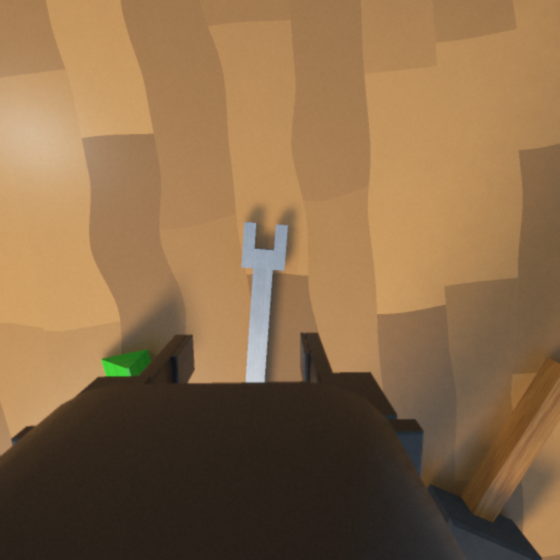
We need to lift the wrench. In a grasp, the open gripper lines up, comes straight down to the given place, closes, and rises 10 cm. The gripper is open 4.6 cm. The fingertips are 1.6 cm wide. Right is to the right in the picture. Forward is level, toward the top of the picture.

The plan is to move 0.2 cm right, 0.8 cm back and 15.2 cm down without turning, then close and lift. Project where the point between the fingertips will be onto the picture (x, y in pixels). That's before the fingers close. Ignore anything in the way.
(263, 296)

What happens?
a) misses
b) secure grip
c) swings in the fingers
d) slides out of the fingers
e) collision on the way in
b

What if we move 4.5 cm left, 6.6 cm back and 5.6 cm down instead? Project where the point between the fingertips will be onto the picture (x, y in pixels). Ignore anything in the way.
(184, 421)

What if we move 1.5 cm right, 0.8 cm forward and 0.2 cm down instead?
(282, 332)
